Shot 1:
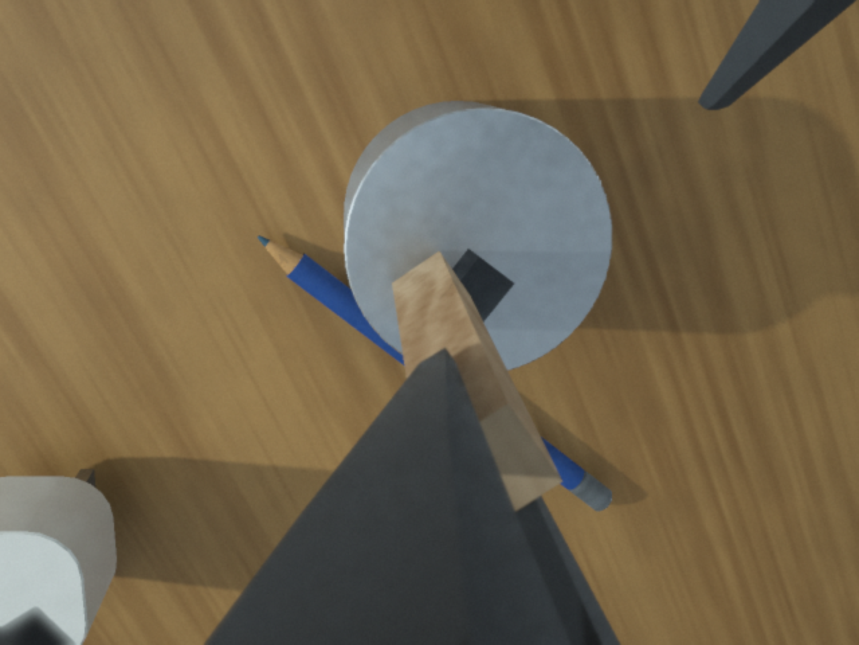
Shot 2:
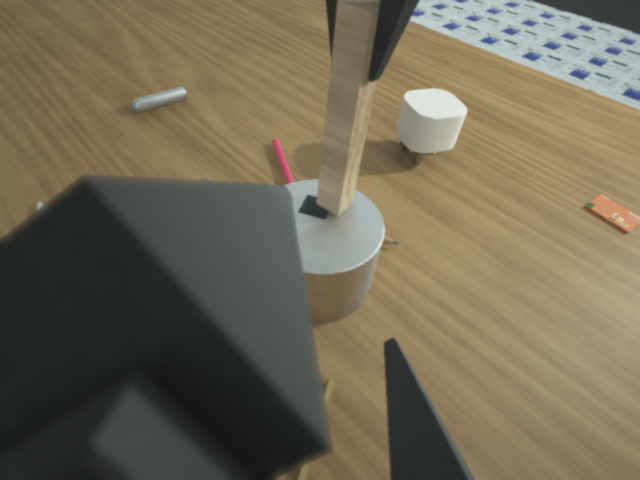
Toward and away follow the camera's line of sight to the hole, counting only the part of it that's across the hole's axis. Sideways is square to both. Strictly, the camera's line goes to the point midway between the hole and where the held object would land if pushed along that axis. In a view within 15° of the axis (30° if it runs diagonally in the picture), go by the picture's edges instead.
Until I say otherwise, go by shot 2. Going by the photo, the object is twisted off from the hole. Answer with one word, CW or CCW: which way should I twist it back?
CCW
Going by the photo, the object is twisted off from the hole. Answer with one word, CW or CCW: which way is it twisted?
CW
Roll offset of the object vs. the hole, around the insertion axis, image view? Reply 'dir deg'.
cw 18
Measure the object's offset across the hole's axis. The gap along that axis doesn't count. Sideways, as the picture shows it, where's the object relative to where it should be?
Too far right
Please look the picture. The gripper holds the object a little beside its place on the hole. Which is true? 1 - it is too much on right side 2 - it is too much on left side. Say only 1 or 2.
1
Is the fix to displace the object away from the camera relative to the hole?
No
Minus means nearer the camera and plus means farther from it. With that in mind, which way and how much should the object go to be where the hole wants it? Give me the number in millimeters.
-3.9 mm
